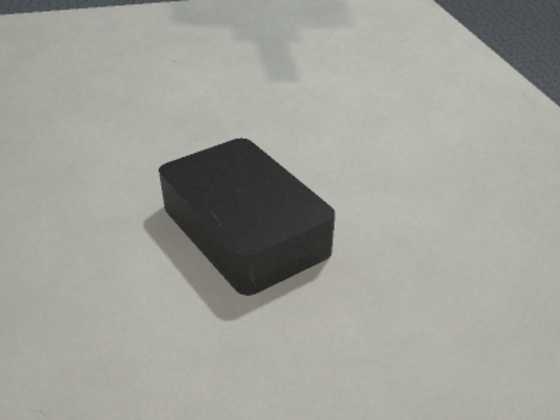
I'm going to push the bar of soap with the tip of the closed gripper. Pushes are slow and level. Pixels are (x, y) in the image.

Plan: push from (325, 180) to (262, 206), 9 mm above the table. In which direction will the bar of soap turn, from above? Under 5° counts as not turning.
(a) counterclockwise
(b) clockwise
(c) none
c
